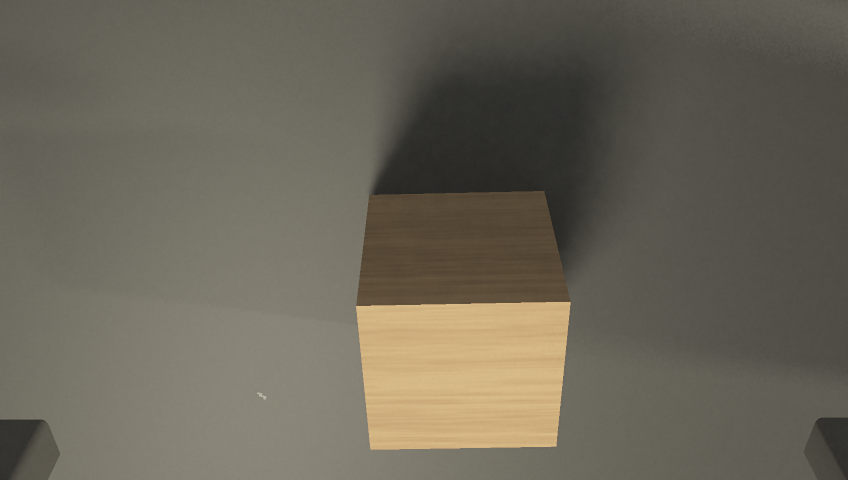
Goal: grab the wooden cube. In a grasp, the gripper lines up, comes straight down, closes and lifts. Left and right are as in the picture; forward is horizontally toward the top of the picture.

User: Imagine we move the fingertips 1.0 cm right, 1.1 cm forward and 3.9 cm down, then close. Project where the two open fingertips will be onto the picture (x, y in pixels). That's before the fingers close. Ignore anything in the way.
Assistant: [185, 218] and [793, 215]

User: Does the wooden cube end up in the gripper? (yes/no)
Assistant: no

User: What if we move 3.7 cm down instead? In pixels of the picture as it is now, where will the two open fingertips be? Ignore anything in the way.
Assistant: [136, 279] and [724, 276]

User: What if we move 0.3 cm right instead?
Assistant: [74, 436] and [826, 434]

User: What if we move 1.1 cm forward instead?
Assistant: [34, 382] and [829, 380]

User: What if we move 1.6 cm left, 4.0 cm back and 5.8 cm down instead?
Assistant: [131, 362] and [588, 360]
